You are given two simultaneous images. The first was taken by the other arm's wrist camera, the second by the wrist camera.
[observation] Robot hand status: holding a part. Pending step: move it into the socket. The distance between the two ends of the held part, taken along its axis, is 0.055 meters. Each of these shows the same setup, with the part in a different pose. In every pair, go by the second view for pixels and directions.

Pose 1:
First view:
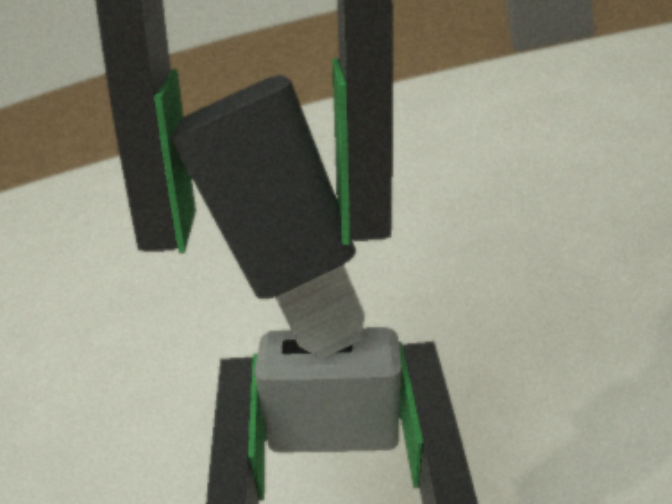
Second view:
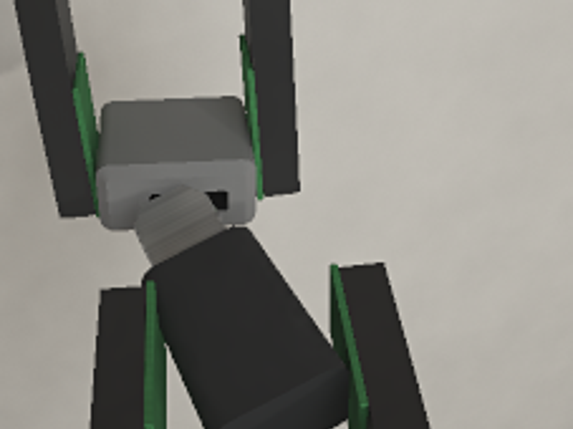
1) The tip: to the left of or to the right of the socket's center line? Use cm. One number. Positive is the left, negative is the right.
0.5

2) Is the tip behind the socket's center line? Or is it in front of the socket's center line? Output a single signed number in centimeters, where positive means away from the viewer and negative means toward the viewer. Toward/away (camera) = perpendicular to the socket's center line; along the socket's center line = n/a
-0.2

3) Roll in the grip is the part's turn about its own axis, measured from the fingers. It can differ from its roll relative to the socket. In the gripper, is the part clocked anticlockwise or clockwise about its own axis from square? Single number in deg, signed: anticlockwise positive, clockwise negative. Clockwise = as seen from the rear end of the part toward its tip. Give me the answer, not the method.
12.2

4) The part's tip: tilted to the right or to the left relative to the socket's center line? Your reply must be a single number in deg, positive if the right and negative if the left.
-17.8

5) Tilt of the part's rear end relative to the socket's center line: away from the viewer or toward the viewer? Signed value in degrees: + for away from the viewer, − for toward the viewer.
3.9

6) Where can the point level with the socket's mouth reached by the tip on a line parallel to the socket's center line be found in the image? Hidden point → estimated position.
[163, 194]

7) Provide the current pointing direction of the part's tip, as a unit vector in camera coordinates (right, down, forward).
[-0.37, -0.49, 0.79]

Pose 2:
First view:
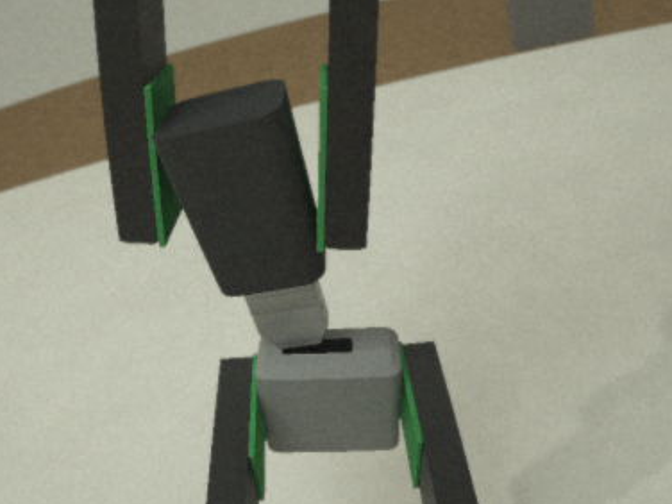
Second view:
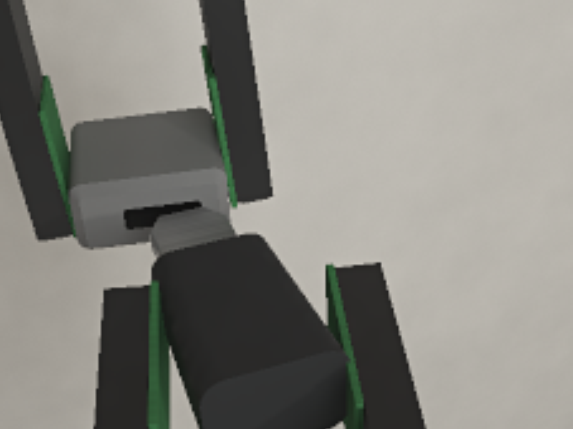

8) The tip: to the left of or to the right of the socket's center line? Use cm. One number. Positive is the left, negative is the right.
-0.3

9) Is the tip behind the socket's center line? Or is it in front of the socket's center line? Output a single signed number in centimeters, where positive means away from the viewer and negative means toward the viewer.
0.1

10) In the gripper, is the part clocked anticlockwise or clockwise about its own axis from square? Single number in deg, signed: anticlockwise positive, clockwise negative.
-0.2

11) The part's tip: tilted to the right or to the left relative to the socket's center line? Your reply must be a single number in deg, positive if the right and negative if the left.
-9.6

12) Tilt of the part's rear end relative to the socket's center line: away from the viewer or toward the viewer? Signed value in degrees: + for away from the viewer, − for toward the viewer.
-4.2

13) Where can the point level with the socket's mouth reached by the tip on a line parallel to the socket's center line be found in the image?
[181, 214]

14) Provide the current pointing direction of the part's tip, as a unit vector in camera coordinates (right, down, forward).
[-0.28, -0.35, 0.89]

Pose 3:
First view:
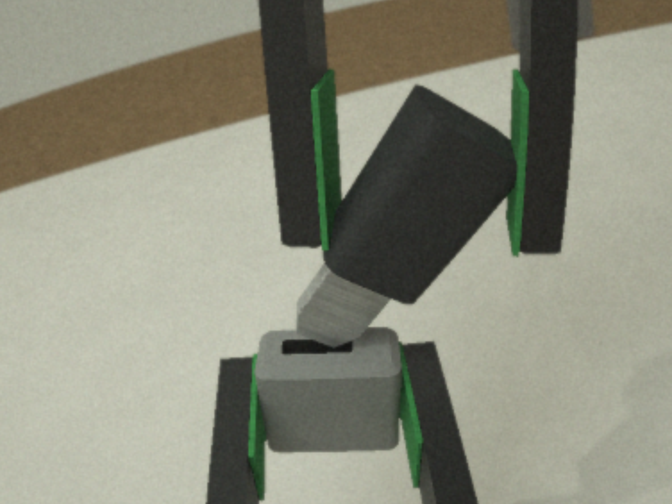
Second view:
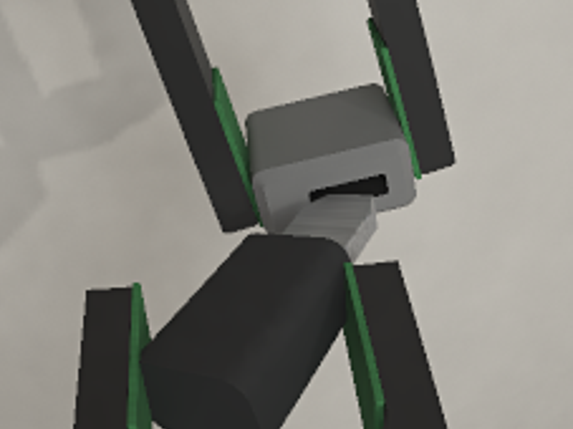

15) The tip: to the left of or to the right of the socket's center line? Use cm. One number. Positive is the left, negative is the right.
0.0

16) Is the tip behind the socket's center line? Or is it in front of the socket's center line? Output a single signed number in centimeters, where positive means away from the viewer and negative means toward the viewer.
0.0

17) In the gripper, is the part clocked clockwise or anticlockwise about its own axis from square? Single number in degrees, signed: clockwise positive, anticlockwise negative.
-15.5

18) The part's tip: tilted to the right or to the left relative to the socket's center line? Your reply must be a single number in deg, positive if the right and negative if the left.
33.2

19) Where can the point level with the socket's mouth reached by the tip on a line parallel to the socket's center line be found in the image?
[349, 192]

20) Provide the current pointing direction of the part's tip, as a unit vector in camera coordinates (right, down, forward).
[0.52, -0.46, 0.72]

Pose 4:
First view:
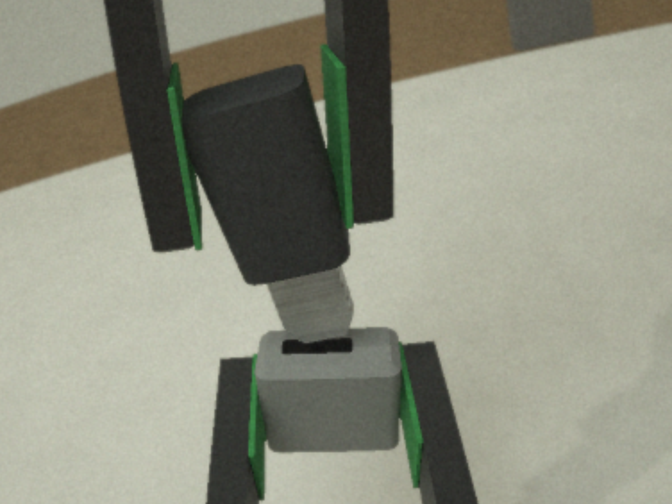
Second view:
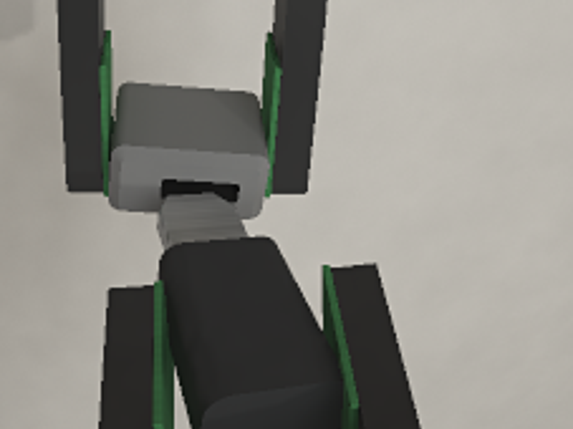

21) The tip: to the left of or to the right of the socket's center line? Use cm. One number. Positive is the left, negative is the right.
0.2

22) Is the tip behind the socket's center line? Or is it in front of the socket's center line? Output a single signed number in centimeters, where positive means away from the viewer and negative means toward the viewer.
0.0

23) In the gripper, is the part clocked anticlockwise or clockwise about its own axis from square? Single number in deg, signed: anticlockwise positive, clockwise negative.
-11.0

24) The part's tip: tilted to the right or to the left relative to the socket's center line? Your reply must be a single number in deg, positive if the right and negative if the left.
-11.8

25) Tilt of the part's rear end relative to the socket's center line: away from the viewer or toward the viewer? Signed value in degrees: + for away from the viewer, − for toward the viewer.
0.6

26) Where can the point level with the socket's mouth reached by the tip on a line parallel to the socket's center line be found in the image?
[189, 190]

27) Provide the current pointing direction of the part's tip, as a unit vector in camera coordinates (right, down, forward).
[-0.25, -0.48, 0.84]

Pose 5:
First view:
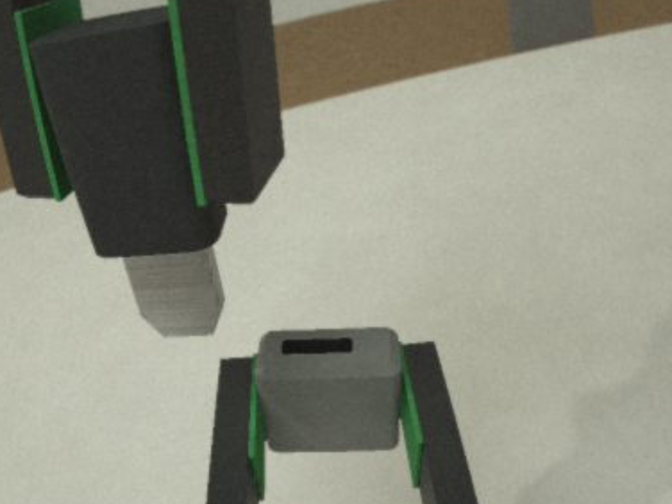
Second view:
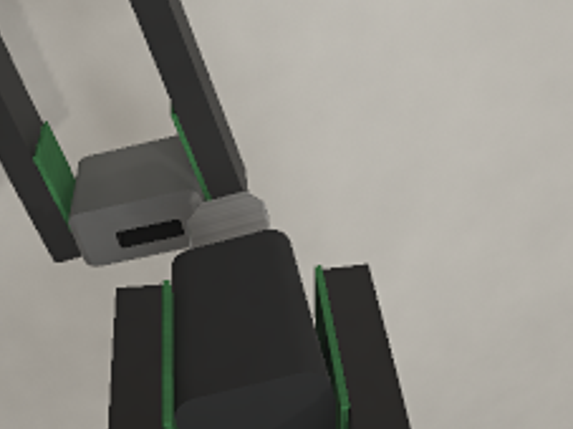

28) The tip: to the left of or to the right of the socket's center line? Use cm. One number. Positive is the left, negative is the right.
-1.6

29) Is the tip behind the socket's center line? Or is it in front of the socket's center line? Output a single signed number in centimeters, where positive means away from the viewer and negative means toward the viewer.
-2.2

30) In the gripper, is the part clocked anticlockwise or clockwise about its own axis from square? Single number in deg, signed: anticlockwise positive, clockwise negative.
9.9

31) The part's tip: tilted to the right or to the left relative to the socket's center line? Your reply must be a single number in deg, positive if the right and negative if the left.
-2.5

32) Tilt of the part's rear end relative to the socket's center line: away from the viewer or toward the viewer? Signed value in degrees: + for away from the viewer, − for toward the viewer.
-0.6

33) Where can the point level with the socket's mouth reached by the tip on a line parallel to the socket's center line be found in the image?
[221, 149]

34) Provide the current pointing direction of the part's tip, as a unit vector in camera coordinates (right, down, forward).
[-0.08, -0.45, 0.89]
